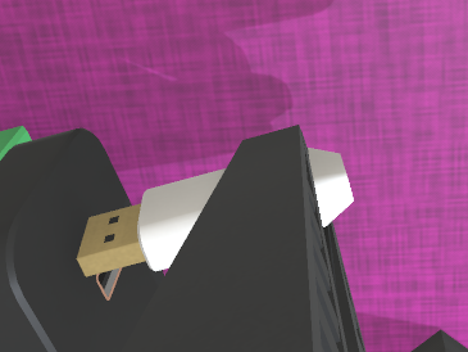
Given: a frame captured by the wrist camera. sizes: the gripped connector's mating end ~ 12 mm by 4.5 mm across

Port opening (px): [111, 265]
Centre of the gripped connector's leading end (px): [86, 246]
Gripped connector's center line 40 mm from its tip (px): [294, 190]
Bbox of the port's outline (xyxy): [97, 235, 125, 298]
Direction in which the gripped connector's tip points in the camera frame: [-0.97, 0.26, 0.02]
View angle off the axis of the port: 63.1°
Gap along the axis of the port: 1.0 mm
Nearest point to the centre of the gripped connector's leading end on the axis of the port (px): [116, 264]
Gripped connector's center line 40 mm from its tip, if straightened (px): [292, 198]
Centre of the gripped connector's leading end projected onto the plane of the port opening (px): [81, 247]
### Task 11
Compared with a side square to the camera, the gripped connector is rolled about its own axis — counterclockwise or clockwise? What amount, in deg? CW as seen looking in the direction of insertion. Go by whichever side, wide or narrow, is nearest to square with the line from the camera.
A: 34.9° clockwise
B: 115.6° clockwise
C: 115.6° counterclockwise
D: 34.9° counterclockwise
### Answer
D
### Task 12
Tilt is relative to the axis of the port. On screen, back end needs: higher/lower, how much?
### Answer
Lower, 1.9°
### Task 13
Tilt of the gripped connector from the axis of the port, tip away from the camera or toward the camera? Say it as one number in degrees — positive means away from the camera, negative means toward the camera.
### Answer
-8.0
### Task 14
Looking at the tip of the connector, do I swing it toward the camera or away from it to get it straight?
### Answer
Away
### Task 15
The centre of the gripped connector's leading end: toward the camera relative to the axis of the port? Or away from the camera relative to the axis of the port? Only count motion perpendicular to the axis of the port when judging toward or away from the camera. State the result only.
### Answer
Toward
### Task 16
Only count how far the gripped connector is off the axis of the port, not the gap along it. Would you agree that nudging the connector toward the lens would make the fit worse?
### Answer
Yes
